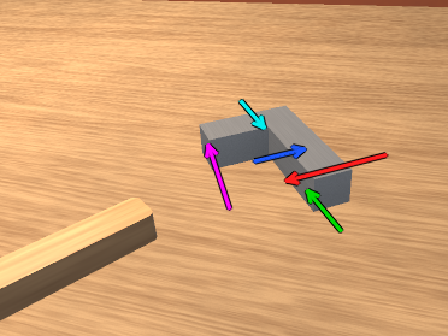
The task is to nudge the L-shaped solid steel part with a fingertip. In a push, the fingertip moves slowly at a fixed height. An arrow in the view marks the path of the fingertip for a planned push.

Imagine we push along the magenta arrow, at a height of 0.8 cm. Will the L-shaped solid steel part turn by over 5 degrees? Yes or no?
Yes
